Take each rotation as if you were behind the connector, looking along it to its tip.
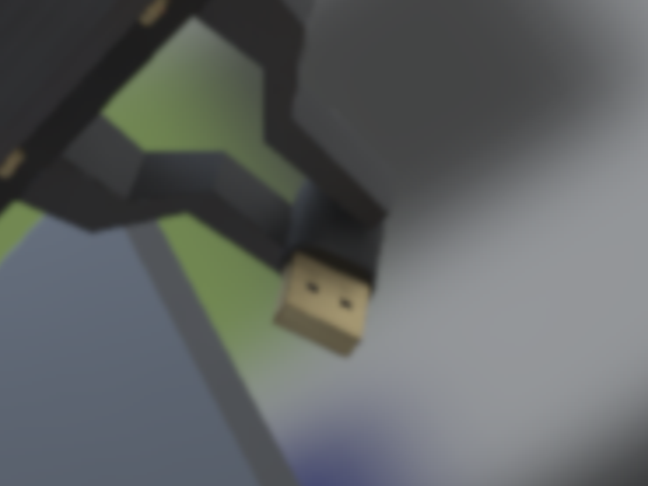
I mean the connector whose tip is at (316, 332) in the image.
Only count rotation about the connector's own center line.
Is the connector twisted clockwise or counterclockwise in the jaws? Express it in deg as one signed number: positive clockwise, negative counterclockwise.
14.5
